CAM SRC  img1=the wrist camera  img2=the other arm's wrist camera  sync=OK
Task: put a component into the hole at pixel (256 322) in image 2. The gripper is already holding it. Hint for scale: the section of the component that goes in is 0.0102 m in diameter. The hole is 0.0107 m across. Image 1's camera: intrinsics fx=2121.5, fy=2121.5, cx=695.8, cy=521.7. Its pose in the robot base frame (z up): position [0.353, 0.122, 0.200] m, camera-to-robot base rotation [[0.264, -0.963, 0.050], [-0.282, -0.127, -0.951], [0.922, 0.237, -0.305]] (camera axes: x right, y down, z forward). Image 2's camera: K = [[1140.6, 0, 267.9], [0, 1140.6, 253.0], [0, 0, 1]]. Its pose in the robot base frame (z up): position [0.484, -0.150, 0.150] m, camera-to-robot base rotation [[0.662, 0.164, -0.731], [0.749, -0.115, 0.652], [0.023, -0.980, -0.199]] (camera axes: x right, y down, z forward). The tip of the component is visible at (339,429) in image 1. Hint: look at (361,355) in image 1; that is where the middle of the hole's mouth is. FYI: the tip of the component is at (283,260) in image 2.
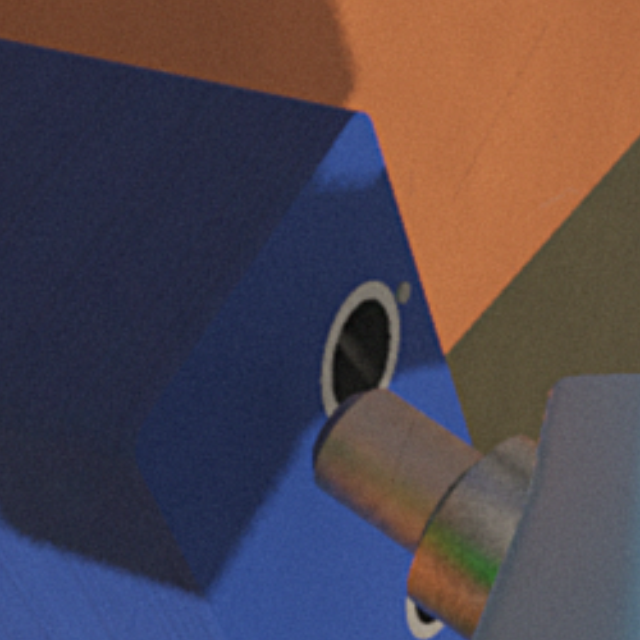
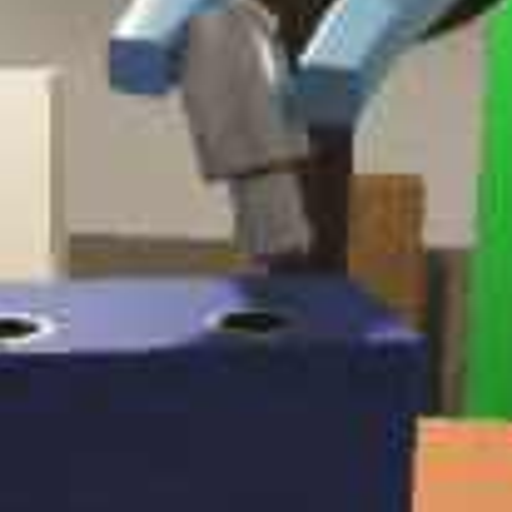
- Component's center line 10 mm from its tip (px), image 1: (432,493)
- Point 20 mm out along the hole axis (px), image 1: (561,404)
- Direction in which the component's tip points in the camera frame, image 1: [-0.81, -0.55, 0.21]
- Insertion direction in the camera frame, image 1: [-0.92, -0.24, 0.30]
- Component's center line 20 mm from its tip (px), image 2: (247,129)
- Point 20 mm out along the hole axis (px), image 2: (259,177)
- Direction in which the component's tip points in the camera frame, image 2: [0.26, 0.96, 0.01]
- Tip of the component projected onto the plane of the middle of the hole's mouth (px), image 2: (282,299)
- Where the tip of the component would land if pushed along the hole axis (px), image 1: (278,413)

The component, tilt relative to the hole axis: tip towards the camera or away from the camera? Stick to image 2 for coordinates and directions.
Towards

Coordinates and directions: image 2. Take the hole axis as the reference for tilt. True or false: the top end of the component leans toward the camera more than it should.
False

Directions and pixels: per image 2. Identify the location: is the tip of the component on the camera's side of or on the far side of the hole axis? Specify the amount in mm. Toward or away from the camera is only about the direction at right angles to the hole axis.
13.3 mm to the far side

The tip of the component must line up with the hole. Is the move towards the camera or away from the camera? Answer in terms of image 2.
Towards

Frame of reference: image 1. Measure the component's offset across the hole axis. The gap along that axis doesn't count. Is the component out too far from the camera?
No

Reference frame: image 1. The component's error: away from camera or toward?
Toward the camera.

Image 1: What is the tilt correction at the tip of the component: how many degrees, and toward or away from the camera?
4° away from the camera

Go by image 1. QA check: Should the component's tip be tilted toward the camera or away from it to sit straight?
The tip should be tilted 4° away from the camera.
